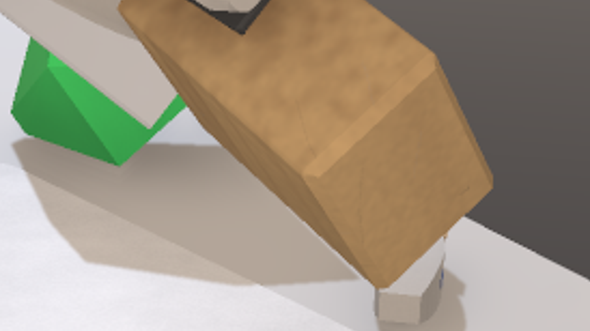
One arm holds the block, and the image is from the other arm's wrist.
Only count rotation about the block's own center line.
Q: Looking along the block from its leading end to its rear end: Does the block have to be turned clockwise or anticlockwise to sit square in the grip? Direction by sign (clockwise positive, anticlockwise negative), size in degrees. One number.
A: -9.3
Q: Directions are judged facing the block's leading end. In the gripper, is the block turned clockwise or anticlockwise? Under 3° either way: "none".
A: Clockwise
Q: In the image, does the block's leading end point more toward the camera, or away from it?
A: Toward
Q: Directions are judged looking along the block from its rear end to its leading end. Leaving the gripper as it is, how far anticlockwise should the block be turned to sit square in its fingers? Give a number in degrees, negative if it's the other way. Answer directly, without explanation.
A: -9.3
